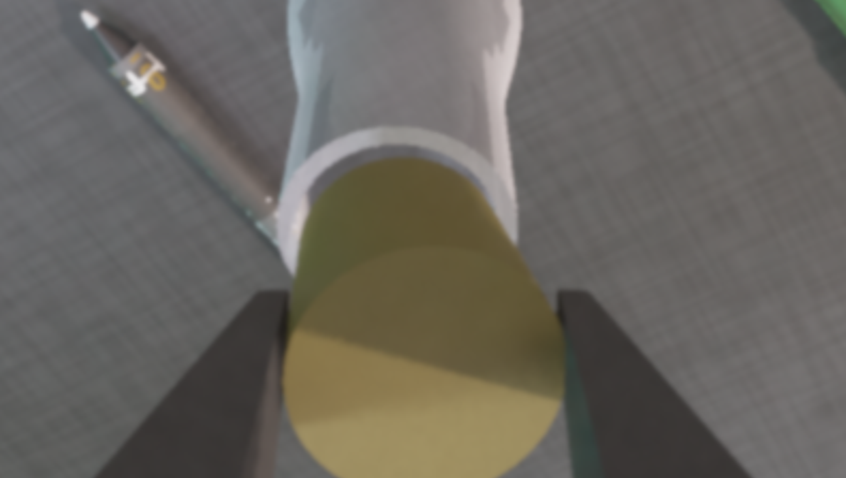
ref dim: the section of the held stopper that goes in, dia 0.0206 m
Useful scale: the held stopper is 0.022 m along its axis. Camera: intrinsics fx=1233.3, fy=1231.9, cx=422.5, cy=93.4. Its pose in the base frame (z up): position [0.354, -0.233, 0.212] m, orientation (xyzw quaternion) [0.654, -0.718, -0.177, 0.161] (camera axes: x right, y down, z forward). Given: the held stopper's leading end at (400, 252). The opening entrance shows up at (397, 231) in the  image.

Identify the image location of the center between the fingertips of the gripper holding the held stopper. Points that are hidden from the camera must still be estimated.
(423, 307)

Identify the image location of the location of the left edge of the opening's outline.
(296, 228)

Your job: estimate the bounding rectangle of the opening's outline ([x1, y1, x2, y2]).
[297, 144, 497, 311]

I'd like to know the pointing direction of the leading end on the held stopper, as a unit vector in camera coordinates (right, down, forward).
[-0.11, -0.30, 0.95]

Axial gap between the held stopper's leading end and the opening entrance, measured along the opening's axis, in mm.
11.4 mm

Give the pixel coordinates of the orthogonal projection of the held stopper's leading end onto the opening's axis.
(395, 298)

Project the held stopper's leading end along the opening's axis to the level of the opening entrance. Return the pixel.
(401, 187)

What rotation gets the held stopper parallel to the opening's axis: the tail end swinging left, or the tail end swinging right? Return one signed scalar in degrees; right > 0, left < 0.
-6

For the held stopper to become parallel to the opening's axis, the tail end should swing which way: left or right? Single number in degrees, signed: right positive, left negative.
-6

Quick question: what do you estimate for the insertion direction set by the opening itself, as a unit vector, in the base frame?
[0.00, 0.00, -1.00]

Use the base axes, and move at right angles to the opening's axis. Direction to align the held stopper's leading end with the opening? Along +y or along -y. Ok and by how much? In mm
+y, 1.0 mm

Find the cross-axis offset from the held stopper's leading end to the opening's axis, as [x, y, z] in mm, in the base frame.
[-5.3, 1.0, 0.0]

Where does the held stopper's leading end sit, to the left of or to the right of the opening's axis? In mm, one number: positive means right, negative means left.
0.3

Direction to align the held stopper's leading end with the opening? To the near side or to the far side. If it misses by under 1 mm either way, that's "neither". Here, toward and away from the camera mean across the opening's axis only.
Far side

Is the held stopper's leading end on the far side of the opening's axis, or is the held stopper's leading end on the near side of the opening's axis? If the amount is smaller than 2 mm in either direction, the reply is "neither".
Near side

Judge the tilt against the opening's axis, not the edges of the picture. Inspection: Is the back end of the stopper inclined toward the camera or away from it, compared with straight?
The back end is inclined 10° toward the camera.

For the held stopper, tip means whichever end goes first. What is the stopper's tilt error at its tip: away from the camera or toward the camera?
The tip is off by 10° away from the camera.

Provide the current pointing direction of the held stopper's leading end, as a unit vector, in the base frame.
[-0.16, 0.12, -0.98]
